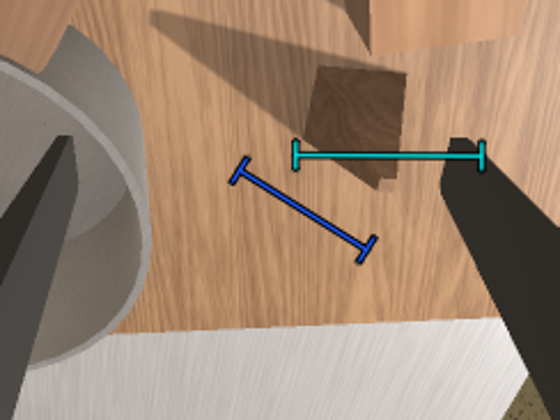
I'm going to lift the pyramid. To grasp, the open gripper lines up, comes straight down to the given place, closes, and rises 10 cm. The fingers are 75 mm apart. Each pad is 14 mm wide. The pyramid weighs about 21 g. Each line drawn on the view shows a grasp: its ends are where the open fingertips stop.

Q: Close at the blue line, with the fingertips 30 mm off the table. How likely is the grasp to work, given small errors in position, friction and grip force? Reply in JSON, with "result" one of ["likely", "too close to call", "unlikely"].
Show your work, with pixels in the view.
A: Open fingertips: [239, 170] and [366, 249]
Way in: clear.
Between the pads: nothing. They close 21 mm to the side of it.
Answer: {"result": "unlikely"}
